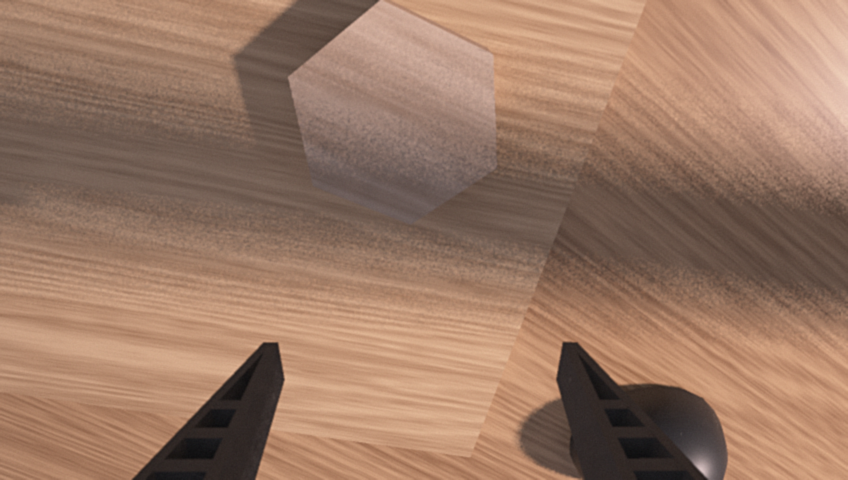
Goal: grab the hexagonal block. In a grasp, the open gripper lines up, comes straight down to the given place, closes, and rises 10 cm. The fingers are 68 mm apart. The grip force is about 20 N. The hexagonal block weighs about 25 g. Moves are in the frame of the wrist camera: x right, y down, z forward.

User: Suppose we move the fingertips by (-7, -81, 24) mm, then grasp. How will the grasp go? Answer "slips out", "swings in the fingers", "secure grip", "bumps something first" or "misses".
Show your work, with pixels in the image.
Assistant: Open fingertips: (282, 65) and (513, 66)
Their height above the table: 8 mm
Way in: clear.
The fingers overlap it by 6 mm from their tips.
Width at the pads: 58 mm
Once gripped, the pads press on it head-on.
Weight: about 25 g
Center of mass: (398, 118), 16 mm horizontally from the middle of where it's gripped
The pads can hold that.
Answer: secure grip

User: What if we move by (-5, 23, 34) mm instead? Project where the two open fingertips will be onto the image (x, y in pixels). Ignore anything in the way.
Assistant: (297, 406) and (513, 406)

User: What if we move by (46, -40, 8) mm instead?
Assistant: (467, 200) and (727, 201)

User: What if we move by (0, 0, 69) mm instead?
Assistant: (333, 316) and (510, 316)

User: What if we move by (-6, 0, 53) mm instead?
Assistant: (307, 324) and (500, 324)
